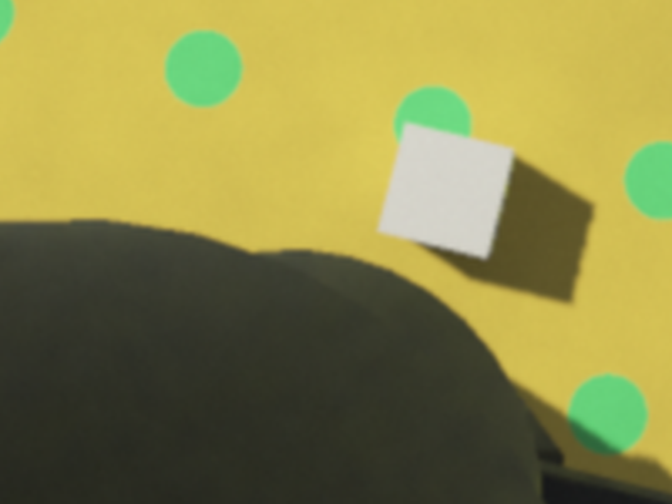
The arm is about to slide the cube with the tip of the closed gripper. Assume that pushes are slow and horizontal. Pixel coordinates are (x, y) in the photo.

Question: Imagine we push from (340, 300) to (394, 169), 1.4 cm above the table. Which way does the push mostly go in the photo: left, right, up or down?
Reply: up

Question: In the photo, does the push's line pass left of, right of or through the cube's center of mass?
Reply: Left of it

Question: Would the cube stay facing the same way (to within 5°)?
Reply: No
